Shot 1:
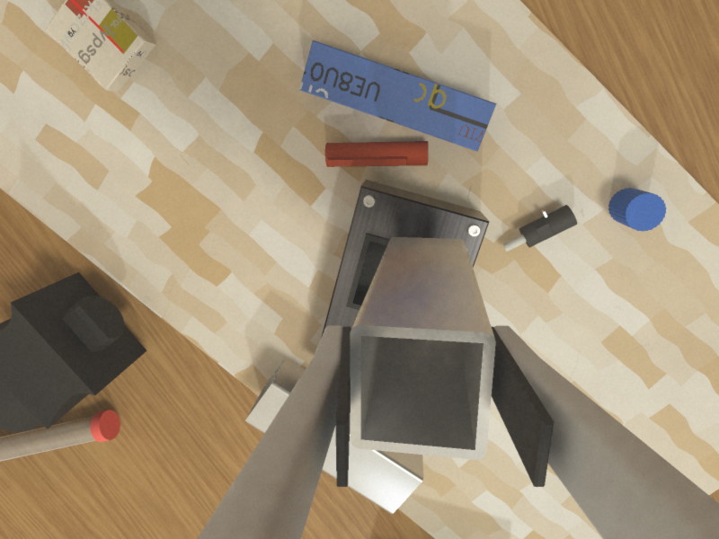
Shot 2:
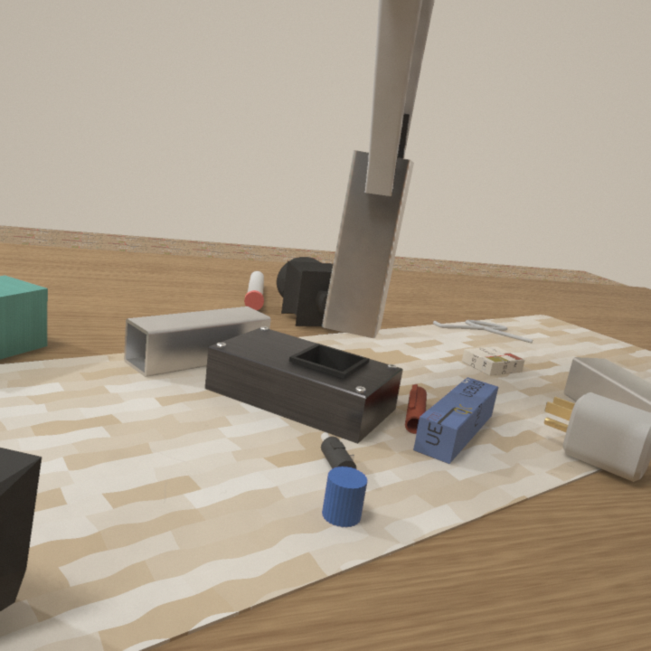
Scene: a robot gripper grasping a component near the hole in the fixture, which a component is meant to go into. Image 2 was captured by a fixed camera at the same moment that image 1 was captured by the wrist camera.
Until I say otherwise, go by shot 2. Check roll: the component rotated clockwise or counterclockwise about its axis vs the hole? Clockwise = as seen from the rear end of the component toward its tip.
Counterclockwise

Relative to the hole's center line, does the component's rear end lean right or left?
Right

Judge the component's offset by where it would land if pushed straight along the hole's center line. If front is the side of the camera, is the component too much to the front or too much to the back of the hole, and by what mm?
Too much to the front, 14.8 mm.

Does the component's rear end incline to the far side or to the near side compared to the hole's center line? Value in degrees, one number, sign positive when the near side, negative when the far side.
-2.9

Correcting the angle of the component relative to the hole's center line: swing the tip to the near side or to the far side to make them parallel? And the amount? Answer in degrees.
2.9° to the far side

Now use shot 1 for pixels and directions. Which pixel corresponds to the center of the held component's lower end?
[425, 274]

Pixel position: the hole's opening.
[393, 281]

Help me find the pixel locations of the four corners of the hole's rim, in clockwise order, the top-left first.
[369, 240], [436, 259], [416, 321], [352, 303]

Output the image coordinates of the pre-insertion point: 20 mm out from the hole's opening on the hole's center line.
[392, 296]

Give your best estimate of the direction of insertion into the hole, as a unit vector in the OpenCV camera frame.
[0.09, -0.28, 0.95]

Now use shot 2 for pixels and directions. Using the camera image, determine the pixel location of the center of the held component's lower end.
[352, 327]

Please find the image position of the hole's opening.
[330, 357]

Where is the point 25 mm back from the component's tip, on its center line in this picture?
[360, 284]

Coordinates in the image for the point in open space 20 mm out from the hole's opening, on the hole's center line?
[335, 326]

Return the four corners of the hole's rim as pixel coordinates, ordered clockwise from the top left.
[295, 357], [319, 345], [364, 358], [342, 371]

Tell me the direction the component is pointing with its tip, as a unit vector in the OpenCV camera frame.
[-0.17, 0.96, 0.24]

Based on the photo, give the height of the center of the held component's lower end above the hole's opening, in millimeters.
25.3

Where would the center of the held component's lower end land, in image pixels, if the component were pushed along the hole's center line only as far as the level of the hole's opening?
[345, 368]

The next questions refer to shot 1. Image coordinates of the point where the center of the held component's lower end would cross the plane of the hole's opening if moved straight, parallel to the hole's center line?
[423, 258]
